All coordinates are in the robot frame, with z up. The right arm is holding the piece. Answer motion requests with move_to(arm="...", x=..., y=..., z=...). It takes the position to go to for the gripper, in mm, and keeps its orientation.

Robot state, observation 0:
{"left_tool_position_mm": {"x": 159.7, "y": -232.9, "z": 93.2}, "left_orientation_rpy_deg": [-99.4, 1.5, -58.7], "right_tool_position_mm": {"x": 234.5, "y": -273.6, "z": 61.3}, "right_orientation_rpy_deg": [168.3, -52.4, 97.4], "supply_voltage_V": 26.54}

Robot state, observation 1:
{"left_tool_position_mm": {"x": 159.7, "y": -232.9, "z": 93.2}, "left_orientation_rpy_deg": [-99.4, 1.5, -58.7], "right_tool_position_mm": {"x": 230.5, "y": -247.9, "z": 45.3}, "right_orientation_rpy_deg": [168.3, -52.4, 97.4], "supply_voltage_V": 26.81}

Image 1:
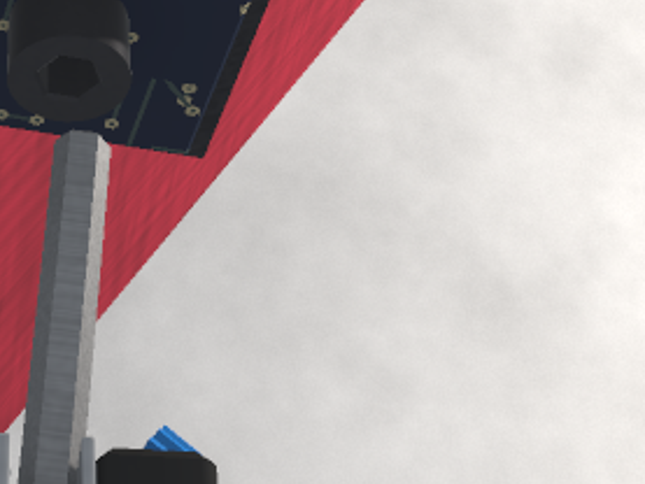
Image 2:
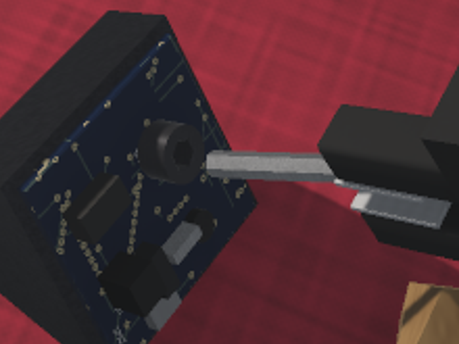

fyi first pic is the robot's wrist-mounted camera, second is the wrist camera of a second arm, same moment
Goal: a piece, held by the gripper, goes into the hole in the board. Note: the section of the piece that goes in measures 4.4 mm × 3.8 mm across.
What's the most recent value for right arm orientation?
[168.3, -52.4, 97.4]
